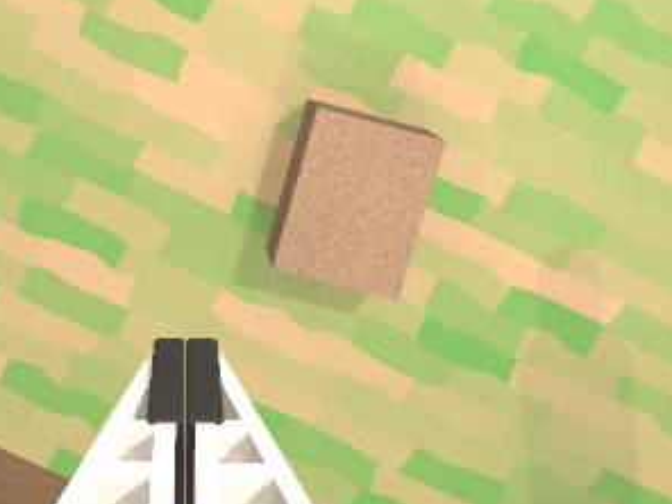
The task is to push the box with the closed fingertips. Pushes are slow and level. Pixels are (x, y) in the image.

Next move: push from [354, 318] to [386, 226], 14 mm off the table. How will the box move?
It slides, and turns counterclockwise by about 25° (seen from above).
